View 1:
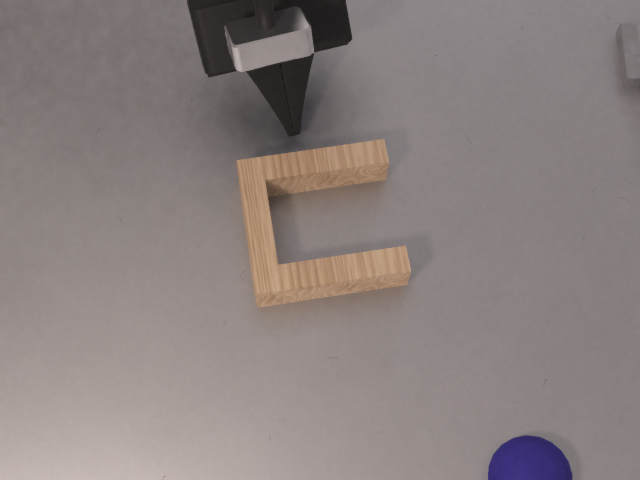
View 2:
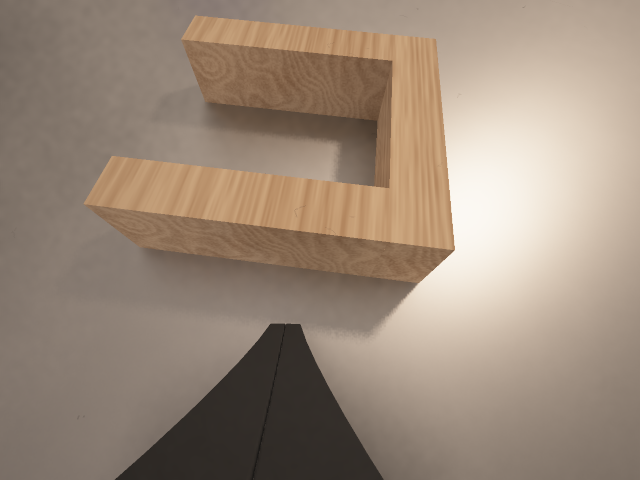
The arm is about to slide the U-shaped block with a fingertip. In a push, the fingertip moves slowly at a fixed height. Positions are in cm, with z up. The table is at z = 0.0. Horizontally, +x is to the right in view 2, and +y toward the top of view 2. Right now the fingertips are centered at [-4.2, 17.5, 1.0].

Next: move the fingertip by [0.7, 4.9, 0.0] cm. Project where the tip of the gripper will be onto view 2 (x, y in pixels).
[308, 212]

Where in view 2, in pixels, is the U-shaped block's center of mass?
[321, 139]

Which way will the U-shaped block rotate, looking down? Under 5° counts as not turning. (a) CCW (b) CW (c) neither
c

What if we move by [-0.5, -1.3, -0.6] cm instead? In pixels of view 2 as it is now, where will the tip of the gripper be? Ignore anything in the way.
[272, 372]

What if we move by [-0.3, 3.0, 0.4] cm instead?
[280, 248]
